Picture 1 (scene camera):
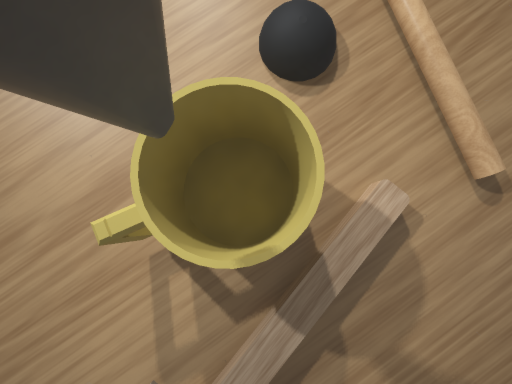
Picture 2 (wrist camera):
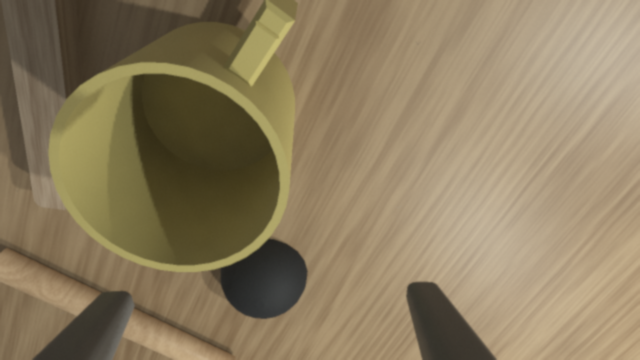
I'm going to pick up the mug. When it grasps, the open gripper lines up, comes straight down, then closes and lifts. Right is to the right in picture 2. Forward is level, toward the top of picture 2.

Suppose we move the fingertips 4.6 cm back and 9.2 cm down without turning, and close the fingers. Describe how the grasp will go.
A finger hits the mug on the way in.
